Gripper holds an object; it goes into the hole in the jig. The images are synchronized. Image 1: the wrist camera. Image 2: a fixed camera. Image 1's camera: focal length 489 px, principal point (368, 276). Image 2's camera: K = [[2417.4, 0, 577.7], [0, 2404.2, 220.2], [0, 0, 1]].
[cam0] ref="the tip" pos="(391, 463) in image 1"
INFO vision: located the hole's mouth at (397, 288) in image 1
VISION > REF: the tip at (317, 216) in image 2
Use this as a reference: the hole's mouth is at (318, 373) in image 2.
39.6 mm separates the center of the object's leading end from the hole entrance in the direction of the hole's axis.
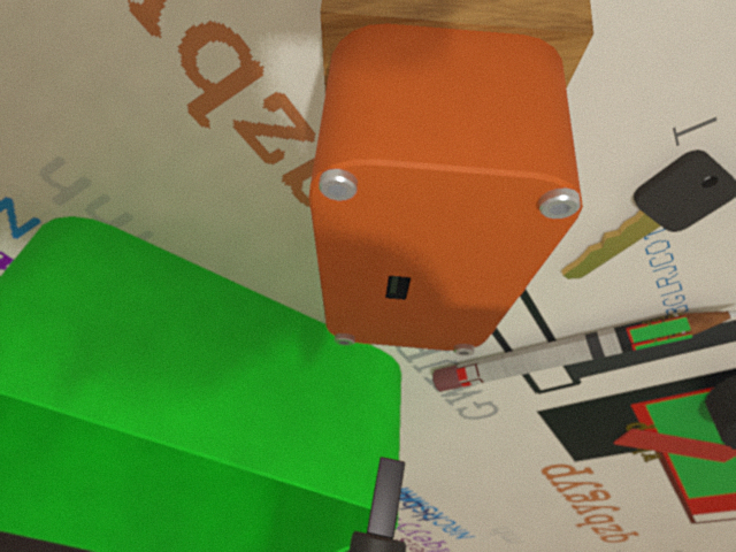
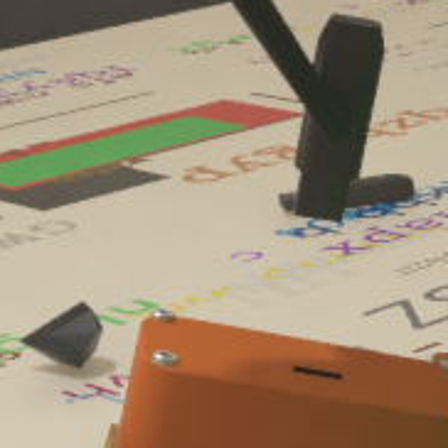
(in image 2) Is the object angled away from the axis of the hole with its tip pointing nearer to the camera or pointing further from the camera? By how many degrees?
7° further
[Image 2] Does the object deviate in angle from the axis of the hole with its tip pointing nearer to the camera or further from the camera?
further
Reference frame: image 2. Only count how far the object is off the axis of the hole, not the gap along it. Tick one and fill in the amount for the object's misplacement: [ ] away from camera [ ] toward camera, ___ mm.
Toward camera, 0.9 mm
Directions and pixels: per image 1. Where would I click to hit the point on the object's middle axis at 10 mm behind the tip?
(381, 524)
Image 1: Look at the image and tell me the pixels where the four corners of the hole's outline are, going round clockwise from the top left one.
(388, 275), (411, 277), (406, 300), (384, 298)
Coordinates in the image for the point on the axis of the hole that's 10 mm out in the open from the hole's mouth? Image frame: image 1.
(395, 328)
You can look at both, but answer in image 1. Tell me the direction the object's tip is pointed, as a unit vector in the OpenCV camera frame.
[0.20, -0.86, 0.48]
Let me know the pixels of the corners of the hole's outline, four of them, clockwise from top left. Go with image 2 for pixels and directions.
(292, 365), (342, 374), (343, 380), (293, 371)
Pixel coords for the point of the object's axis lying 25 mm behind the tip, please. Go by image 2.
(336, 121)
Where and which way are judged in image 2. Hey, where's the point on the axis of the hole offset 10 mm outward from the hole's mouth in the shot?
(326, 335)
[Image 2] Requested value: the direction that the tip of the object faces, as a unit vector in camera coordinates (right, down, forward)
[-0.22, 0.92, 0.32]
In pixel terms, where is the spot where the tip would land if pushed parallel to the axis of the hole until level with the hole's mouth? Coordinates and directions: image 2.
(283, 366)
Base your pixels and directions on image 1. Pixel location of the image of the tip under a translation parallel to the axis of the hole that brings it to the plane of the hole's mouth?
(402, 271)
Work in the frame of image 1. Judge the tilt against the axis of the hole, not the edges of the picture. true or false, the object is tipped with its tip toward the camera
false
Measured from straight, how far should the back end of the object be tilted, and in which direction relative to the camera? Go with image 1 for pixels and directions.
3°, away from the camera
